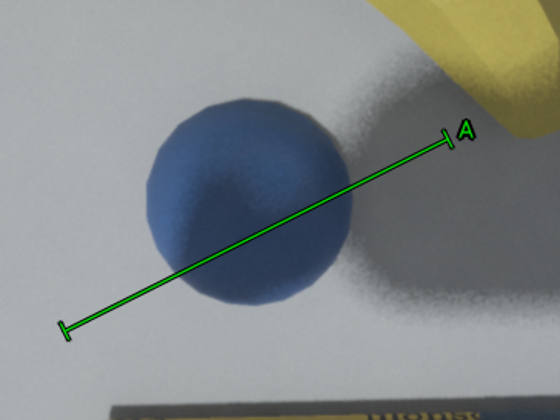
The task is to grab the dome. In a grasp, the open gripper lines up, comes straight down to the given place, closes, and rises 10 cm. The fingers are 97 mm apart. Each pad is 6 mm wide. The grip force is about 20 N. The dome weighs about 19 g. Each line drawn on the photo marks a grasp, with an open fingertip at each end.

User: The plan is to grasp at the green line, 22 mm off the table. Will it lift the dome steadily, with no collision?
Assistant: No
